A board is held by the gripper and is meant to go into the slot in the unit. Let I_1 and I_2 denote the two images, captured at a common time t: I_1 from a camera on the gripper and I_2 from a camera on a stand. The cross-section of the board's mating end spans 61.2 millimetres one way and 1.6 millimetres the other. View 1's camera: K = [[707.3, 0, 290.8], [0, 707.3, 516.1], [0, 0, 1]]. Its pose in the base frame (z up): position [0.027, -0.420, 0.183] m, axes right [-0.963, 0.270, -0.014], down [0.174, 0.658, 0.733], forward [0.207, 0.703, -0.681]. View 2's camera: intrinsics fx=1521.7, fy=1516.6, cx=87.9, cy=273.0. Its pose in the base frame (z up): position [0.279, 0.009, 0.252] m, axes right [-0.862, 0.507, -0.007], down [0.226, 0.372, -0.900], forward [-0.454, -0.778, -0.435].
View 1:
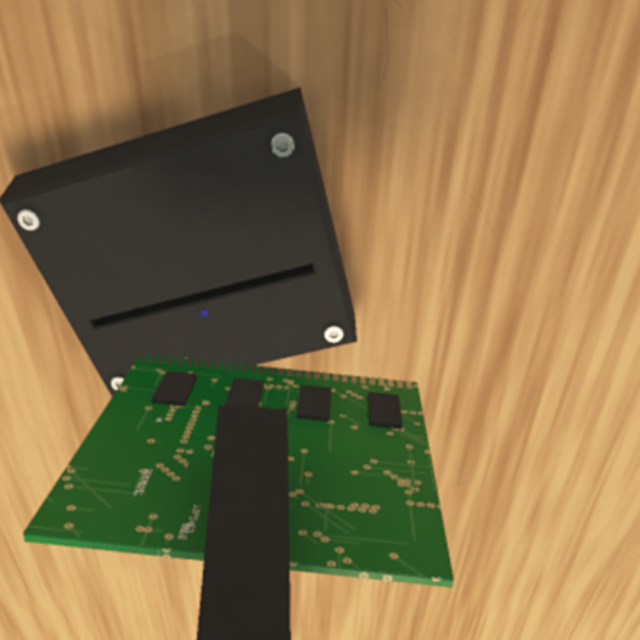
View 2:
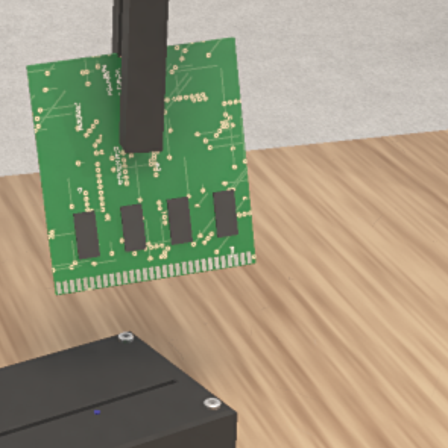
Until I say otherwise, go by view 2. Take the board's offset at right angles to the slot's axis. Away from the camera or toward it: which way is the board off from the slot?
away
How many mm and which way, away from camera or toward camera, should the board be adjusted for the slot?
10 mm toward the camera.
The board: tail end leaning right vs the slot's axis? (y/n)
no
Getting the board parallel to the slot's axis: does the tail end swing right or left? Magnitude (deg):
right, 7°
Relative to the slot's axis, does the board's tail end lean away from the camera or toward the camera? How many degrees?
away, 11°
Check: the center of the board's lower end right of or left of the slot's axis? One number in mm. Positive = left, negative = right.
-20
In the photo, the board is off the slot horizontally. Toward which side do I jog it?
The left side
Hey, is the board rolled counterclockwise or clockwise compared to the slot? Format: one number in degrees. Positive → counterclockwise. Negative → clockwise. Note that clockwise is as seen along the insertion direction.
-20
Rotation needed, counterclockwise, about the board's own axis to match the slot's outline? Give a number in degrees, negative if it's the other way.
20
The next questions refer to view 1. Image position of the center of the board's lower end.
(278, 370)
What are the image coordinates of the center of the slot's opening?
(198, 297)
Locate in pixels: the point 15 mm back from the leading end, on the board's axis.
(272, 400)
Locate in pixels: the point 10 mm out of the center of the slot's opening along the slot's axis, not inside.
(194, 318)
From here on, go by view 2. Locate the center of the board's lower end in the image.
(156, 279)
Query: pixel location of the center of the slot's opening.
(89, 406)
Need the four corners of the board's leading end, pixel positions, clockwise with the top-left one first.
(58, 294), (251, 263), (253, 264), (59, 295)
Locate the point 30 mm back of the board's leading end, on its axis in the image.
(145, 180)
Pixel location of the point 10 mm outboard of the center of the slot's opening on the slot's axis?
(89, 377)
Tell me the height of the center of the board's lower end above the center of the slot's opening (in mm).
38 mm
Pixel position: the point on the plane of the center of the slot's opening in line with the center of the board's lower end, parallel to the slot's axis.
(154, 389)
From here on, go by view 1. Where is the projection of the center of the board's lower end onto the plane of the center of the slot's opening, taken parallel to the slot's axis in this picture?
(282, 283)
